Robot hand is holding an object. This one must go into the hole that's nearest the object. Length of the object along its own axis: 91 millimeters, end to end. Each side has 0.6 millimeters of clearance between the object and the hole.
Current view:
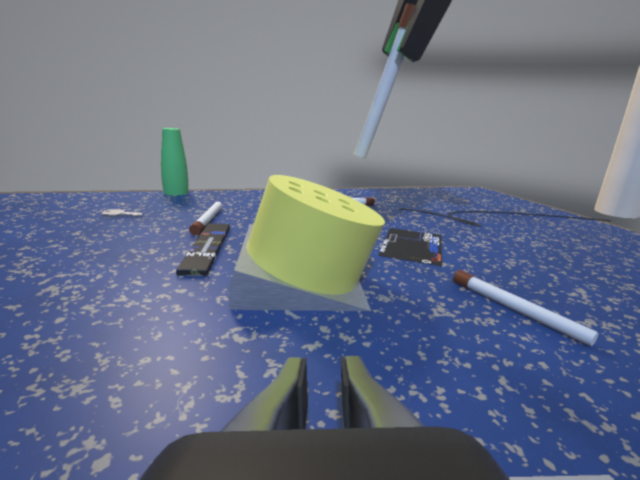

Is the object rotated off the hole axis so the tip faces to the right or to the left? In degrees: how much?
Right, 2°

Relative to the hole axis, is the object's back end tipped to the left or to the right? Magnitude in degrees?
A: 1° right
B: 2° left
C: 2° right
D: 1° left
B

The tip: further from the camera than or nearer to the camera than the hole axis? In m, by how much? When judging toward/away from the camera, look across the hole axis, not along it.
Can't tell exactly from this view: probably between 0.0080 m nearer and 0.0090 m further. A closer look or another angle would help.

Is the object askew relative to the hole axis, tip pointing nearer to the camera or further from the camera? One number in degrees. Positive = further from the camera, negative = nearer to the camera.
6

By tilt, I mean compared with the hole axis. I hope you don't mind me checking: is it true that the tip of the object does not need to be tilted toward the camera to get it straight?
No

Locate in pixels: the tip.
(359, 156)

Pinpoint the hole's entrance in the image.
(345, 201)

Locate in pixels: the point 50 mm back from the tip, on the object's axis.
(387, 80)

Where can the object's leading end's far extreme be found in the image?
(360, 155)

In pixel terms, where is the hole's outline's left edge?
(338, 199)

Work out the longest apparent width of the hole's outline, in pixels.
14 px

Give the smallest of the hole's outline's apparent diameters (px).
2 px

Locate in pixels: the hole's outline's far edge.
(345, 200)

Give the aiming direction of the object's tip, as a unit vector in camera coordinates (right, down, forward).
[-0.31, 0.87, 0.39]

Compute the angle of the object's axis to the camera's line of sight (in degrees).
81°

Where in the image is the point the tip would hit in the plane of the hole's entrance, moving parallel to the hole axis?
(341, 201)
